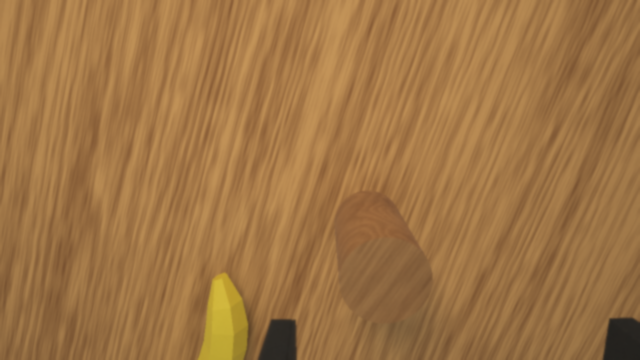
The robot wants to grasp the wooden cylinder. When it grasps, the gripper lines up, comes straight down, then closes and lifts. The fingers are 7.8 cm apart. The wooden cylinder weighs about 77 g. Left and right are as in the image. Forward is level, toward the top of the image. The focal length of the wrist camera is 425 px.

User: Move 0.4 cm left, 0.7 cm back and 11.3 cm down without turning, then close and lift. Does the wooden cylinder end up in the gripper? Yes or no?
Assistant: Yes

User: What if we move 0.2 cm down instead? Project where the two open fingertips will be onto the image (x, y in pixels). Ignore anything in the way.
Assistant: (297, 356) and (597, 355)

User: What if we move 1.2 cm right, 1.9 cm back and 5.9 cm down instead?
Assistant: (335, 308) and (530, 307)

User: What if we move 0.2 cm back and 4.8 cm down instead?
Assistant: (304, 281) and (517, 280)

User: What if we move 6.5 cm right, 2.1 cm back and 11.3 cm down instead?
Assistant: (433, 257) and (582, 256)
